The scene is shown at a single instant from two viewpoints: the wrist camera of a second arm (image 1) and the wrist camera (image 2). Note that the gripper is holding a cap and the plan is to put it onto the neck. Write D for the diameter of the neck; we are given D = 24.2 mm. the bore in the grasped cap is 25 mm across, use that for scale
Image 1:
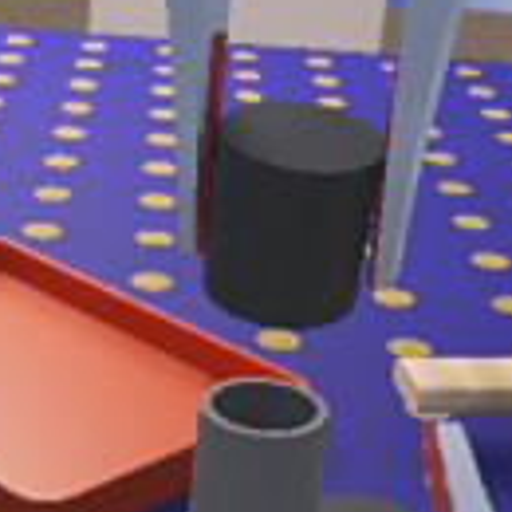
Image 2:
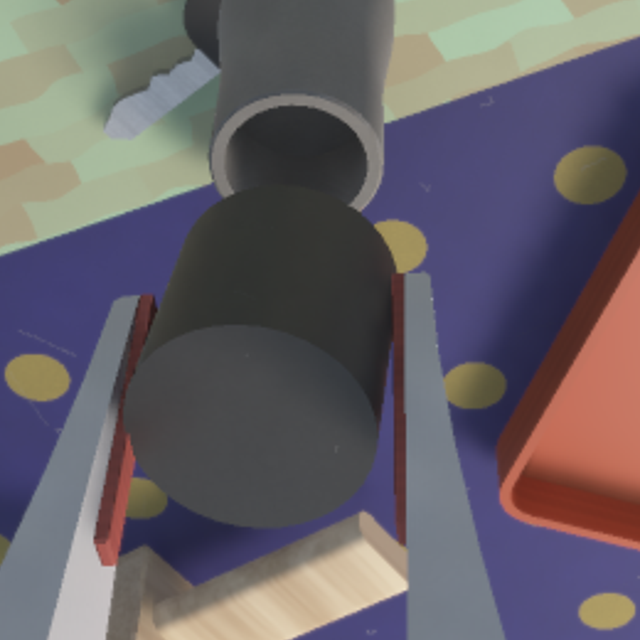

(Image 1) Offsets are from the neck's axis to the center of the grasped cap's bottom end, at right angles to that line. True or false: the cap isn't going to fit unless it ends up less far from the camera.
True
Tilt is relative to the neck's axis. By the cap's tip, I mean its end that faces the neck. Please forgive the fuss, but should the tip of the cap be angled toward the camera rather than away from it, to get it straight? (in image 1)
Yes
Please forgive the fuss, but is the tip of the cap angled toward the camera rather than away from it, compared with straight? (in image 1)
No
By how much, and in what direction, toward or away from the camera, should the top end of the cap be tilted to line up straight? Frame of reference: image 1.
7.8° away from the camera
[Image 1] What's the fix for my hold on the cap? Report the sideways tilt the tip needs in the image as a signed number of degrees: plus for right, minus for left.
2.6°
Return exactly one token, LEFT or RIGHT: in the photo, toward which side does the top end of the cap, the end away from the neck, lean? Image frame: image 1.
RIGHT
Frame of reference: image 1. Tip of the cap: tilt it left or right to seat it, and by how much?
Right by 2.6°
